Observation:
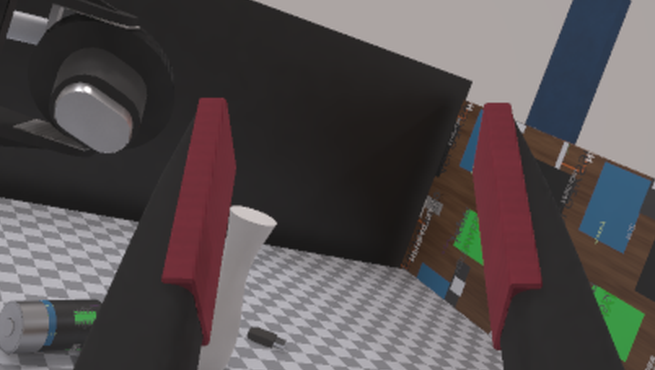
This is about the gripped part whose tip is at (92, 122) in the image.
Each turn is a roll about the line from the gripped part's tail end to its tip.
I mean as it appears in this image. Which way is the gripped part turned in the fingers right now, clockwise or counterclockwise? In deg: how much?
Clockwise, 20°
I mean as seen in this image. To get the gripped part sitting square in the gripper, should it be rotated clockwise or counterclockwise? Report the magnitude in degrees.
Counterclockwise, 20°
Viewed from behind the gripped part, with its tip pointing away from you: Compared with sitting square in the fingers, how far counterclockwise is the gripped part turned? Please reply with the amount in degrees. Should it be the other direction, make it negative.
20
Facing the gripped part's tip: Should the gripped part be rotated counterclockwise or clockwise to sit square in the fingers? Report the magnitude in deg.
Counterclockwise, 20°
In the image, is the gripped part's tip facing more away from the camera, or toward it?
Toward
